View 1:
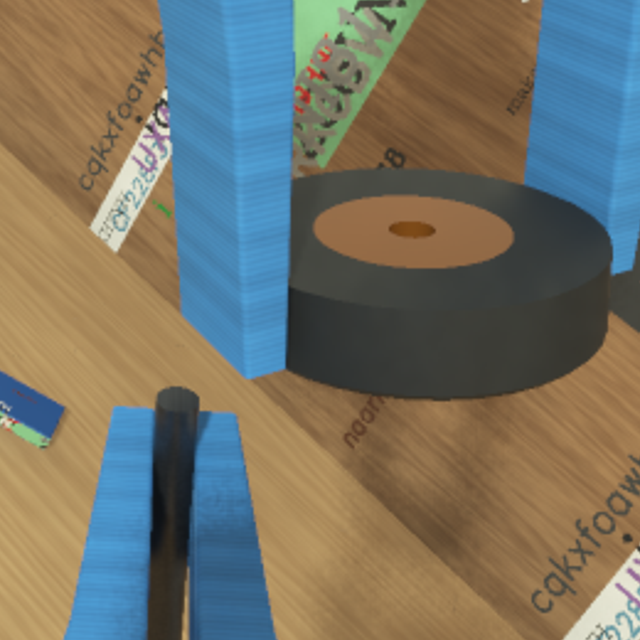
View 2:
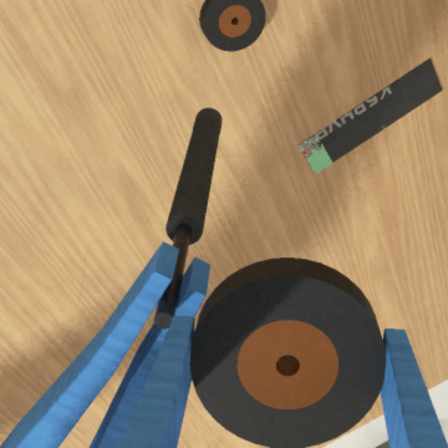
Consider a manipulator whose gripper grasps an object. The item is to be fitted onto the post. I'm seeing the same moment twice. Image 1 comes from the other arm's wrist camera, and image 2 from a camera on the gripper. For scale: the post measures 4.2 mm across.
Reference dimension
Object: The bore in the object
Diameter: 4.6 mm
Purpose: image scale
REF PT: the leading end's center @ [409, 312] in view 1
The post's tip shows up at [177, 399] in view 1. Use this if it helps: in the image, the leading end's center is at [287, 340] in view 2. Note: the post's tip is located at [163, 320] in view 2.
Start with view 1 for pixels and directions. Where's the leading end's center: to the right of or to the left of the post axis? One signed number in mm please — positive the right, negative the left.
21.6
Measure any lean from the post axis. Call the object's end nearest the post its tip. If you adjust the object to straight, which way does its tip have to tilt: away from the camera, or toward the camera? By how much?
Away from the camera, 5 degrees
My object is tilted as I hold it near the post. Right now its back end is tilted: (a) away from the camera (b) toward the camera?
a
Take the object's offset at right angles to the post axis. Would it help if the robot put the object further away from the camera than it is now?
No
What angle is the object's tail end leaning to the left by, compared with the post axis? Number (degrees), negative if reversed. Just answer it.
5
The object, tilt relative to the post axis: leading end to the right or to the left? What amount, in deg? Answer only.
5° right
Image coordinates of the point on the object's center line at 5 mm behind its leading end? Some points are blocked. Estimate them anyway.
[411, 267]
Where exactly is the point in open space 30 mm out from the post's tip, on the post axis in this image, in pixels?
[197, 107]
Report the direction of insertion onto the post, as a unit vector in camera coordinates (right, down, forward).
[-0.05, 0.93, 0.36]
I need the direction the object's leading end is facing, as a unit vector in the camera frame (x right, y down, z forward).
[0.03, 0.96, 0.26]
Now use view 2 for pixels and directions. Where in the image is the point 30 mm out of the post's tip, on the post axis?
[139, 429]
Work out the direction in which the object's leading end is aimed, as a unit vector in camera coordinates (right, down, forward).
[0.01, -0.26, 0.97]
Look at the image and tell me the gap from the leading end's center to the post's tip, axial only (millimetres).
4.2
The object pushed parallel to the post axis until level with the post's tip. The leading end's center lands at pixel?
[286, 328]
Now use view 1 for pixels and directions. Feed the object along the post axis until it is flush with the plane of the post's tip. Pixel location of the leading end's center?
[404, 348]
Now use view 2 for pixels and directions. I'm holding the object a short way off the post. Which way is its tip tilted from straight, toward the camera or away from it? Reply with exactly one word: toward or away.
away
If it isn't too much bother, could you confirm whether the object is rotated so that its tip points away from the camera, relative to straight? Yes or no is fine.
Yes
